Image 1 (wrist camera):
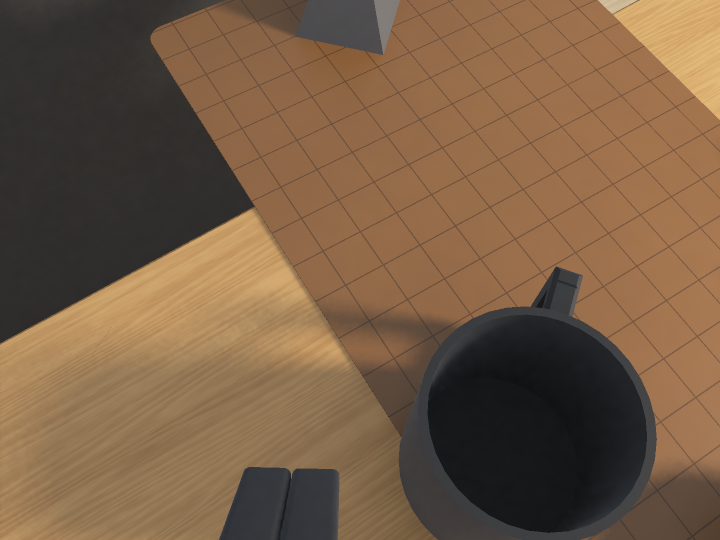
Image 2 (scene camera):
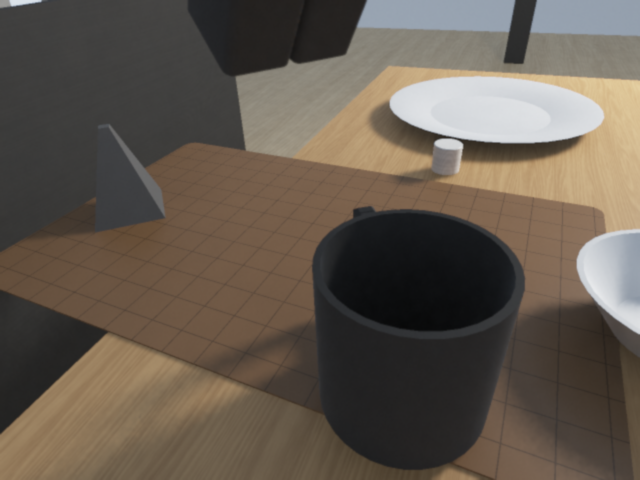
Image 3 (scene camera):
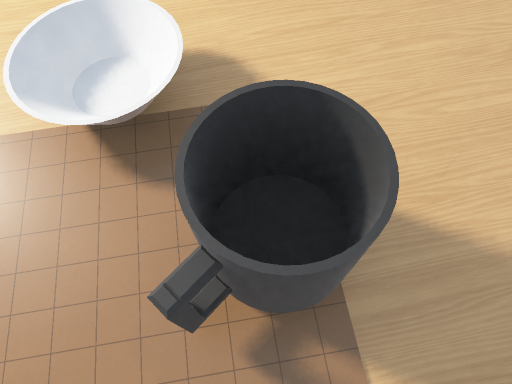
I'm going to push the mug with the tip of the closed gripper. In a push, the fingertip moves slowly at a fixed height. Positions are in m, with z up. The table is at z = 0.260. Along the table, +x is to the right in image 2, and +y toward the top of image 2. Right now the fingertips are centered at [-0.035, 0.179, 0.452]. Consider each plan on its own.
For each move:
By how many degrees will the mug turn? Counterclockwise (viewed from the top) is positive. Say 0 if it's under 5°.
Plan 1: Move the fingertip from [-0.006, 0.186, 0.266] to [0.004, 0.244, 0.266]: 0
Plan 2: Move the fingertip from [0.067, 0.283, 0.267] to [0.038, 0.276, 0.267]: 0
